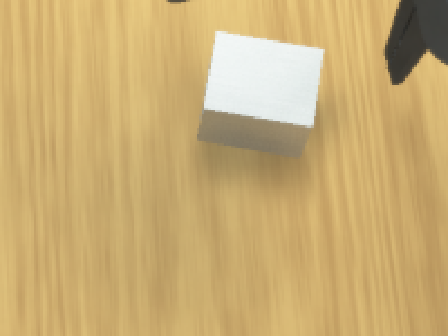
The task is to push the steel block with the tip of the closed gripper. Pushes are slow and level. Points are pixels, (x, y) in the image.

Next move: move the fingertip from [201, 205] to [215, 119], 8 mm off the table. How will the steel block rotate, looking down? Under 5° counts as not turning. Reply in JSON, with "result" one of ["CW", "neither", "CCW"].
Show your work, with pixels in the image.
In the image, it goes mostly up.
The center of mass is at [258, 95]. Projected to the push's height, it's at [256, 103].
The push's line passes left of the center of mass.
Pushing up, left of the center of mass, turns it clockwise.
Answer: {"result": "CW"}
